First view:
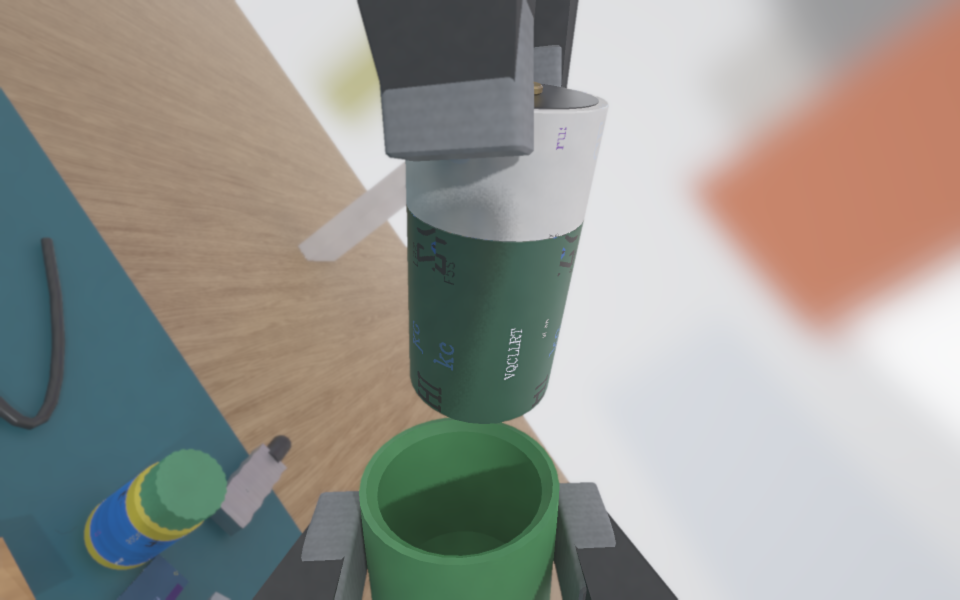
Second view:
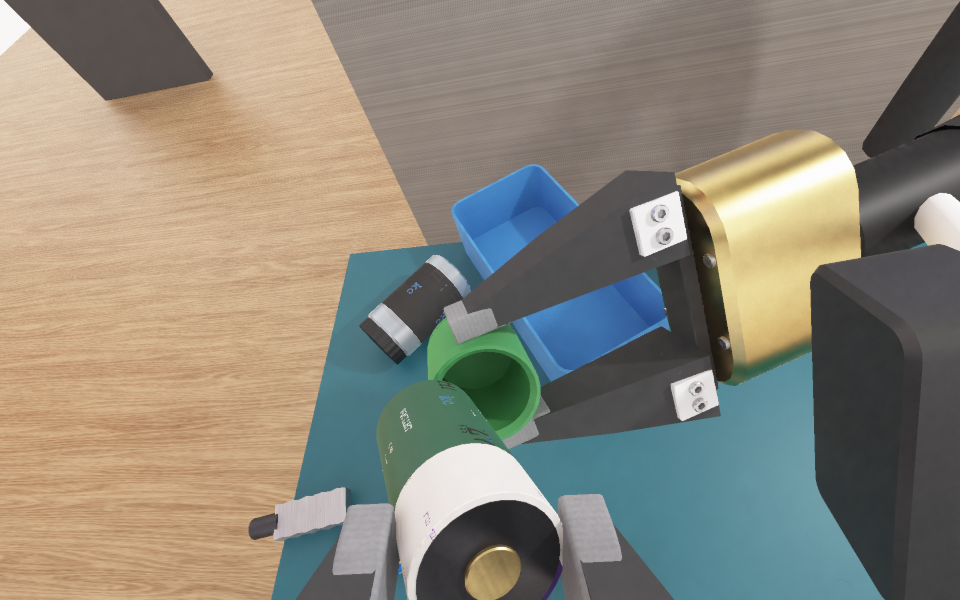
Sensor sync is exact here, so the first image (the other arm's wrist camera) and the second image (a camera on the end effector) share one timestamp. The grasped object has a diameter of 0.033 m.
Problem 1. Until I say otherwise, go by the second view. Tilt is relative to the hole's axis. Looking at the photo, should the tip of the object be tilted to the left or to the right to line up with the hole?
To the right.
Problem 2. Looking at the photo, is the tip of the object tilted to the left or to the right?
To the left.
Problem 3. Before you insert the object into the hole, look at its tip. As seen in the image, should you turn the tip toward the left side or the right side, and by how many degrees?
The right side, 12 degrees
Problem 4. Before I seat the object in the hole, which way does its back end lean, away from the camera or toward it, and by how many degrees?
Toward the camera, by 6 degrees.
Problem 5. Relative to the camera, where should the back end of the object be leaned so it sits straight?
Away from the camera
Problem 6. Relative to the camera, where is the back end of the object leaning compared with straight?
Toward the camera
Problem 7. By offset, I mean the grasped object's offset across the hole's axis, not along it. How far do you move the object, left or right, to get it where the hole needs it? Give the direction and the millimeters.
21 mm right
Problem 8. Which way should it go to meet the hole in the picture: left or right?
Right
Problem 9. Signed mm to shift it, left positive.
-21 mm
